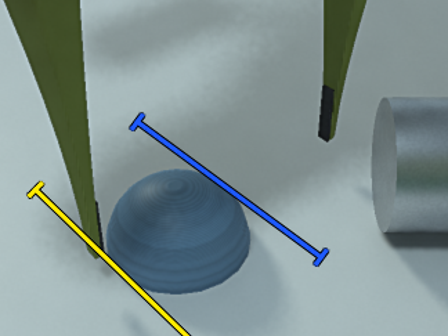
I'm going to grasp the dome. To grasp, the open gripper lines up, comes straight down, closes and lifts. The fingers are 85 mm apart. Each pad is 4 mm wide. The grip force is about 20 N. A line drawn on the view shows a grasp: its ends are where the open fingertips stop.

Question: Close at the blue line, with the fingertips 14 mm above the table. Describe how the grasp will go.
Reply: A finger catches its edge, and pushes it aside.
